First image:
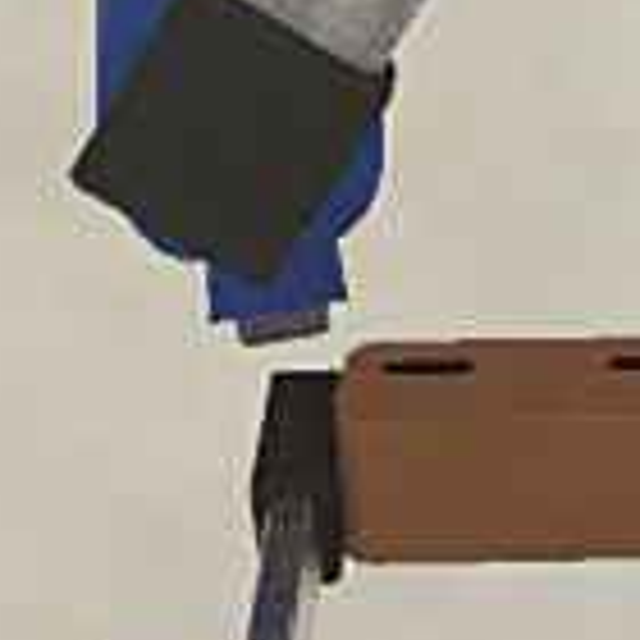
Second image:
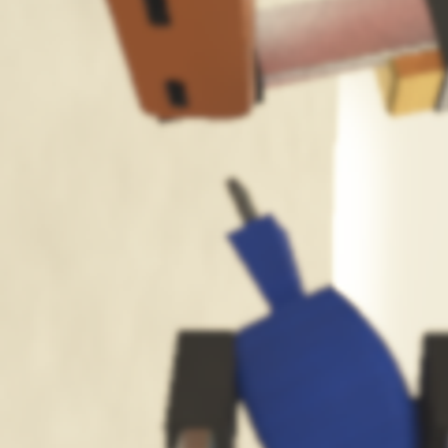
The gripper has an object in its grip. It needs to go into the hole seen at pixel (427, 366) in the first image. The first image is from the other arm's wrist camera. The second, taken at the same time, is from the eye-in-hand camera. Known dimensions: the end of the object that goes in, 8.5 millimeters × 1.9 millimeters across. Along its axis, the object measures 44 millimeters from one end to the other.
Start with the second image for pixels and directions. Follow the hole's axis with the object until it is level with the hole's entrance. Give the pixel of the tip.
(237, 132)
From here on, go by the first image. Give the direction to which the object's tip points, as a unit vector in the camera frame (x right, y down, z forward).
[-0.02, 0.73, 0.68]
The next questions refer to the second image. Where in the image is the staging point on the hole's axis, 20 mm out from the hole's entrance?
(168, 241)
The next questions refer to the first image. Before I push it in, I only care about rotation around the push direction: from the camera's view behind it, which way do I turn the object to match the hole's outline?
Clockwise
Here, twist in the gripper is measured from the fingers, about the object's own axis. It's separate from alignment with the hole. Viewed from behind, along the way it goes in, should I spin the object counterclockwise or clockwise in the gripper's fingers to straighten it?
clockwise
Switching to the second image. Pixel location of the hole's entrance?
(176, 94)
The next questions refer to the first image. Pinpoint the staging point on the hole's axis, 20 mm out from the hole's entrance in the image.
(421, 181)
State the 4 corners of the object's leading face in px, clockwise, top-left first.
(241, 333), (327, 318), (329, 334), (242, 349)
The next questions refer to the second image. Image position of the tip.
(235, 185)
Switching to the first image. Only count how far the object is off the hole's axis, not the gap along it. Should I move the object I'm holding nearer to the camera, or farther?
I should move it farther.
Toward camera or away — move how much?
5.8 mm away from the camera.
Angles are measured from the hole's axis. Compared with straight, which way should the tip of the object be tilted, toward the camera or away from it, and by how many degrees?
Toward the camera, 24°
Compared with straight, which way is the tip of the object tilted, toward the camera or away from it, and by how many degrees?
Away from the camera, 24°
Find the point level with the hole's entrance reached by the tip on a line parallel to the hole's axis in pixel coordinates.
(290, 409)
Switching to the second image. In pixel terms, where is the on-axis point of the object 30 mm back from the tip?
(324, 385)
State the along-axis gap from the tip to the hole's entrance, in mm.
8.0 mm
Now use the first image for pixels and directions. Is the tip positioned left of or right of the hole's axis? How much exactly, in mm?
left, 13.3 mm
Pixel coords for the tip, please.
(285, 333)
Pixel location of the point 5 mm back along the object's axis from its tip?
(279, 300)
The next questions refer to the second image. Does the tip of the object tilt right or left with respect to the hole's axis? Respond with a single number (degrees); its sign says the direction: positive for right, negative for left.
-24
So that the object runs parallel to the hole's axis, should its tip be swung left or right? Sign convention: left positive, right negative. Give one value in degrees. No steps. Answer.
-24
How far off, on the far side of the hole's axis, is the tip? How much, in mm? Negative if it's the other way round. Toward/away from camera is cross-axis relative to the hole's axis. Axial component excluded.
11.8
